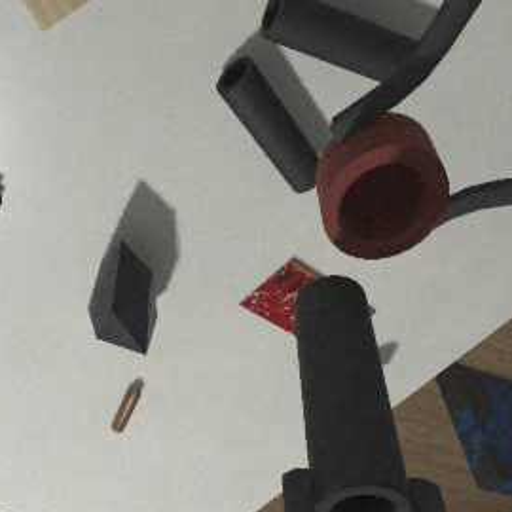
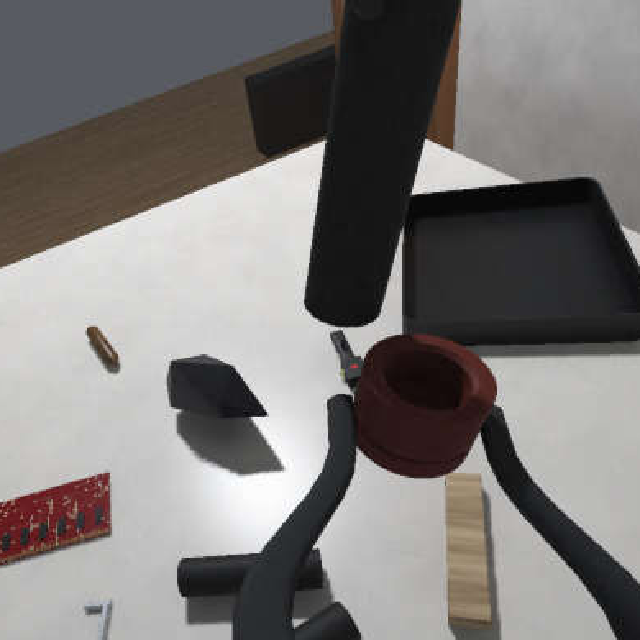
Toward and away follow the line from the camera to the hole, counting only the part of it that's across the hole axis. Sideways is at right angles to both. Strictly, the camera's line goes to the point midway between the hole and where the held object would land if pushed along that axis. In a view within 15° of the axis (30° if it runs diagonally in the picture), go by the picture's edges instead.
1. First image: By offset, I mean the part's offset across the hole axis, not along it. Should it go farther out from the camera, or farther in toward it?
Farther in toward the camera, 27.3 mm.
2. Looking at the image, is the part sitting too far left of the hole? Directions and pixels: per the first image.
Yes
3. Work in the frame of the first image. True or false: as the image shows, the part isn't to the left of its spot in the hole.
False
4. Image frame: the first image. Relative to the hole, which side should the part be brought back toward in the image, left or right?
Right
